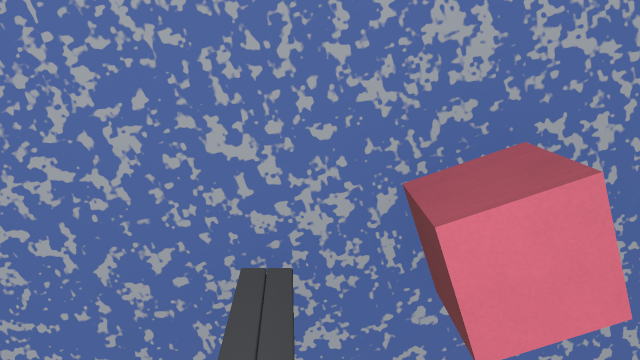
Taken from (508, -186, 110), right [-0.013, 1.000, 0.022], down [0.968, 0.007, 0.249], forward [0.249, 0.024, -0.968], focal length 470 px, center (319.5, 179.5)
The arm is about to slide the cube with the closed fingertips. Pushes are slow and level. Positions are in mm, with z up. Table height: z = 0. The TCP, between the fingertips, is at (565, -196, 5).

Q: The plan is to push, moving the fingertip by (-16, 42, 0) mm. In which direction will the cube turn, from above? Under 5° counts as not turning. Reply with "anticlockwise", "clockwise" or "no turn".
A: no turn
